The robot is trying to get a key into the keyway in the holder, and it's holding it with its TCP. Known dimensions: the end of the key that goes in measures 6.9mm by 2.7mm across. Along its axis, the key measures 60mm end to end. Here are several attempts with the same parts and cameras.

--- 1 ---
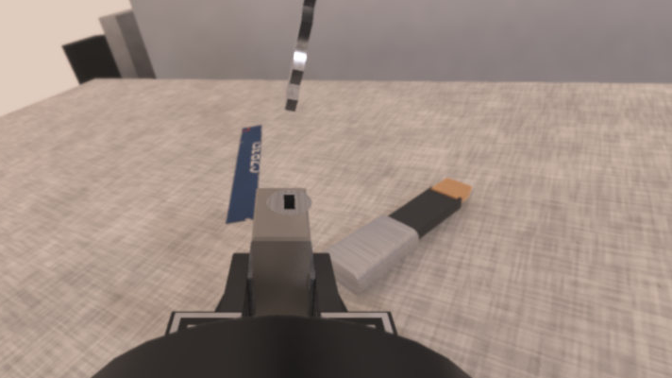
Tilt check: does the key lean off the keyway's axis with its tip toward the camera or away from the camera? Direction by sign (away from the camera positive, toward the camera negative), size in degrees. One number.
-14
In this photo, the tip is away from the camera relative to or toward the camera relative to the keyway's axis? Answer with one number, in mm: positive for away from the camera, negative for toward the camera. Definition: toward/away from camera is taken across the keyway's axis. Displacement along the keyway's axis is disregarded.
4.1
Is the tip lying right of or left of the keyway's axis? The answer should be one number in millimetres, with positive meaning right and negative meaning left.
-0.3

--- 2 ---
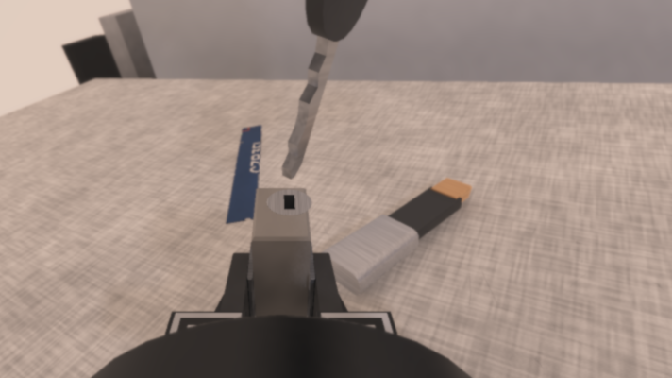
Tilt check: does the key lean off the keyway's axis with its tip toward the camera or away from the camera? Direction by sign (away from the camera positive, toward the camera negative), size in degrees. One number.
-4
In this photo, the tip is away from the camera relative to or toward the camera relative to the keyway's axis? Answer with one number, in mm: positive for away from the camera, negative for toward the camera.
-4.6
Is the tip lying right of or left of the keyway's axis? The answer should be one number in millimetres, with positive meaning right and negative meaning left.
-0.4

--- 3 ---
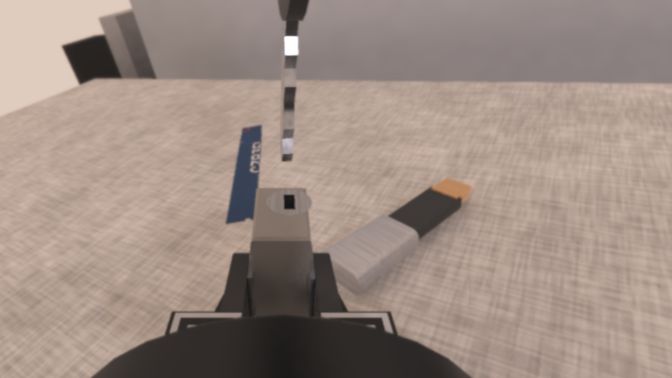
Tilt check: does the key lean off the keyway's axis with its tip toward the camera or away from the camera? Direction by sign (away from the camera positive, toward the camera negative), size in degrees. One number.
-2
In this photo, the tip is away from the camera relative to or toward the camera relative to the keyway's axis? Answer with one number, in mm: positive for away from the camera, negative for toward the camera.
0.8
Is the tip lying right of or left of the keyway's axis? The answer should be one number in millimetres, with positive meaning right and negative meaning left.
-1.0

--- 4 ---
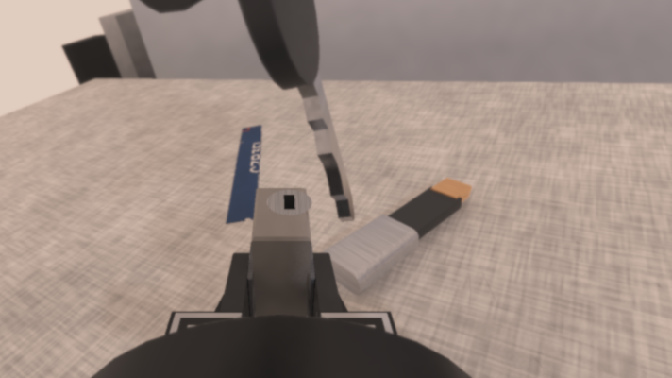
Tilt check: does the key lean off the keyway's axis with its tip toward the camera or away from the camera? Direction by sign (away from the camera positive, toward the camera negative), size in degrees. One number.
9
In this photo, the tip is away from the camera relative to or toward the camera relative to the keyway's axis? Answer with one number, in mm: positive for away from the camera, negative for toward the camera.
-21.8
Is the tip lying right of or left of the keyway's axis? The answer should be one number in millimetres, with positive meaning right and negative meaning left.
14.6

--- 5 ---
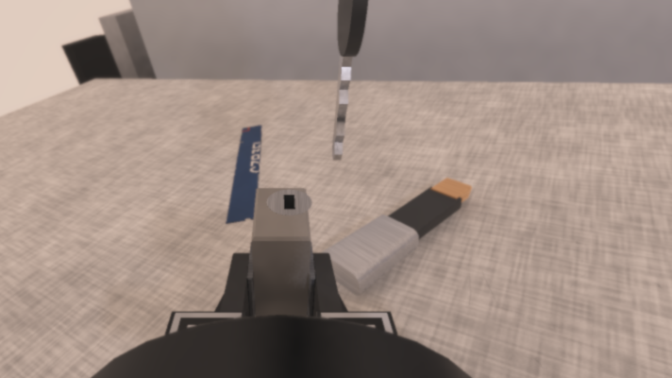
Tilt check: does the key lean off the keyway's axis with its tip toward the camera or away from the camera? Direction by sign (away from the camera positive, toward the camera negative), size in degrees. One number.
0
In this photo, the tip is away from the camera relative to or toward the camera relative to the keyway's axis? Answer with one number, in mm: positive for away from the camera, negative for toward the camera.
27.3
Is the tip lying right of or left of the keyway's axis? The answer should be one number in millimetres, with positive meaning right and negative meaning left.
13.8

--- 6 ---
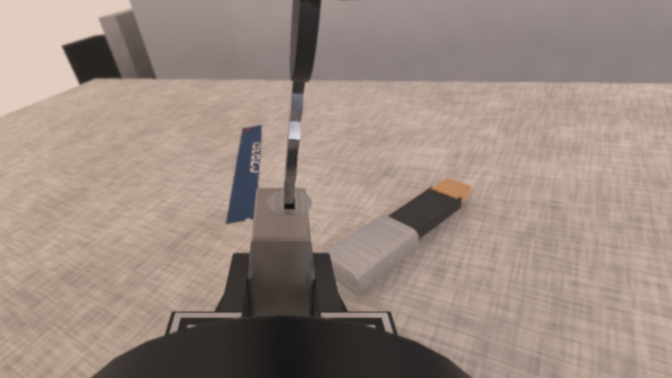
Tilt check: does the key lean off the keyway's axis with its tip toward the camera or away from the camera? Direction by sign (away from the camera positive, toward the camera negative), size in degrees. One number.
-1
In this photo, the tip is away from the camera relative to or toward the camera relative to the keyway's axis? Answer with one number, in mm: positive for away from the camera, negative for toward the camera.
-2.5
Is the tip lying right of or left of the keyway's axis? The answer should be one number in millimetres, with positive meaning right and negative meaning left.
-0.3

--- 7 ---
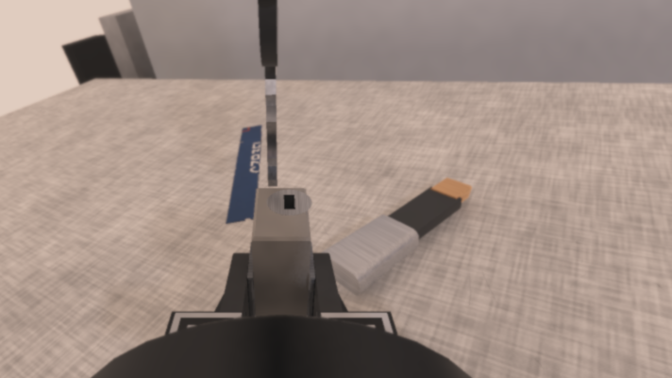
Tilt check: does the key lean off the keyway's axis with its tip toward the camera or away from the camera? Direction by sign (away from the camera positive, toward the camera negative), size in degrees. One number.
-4
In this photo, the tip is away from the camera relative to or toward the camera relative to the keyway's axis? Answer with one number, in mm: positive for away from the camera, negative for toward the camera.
5.8
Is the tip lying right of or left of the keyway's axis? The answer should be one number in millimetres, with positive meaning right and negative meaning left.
-4.8
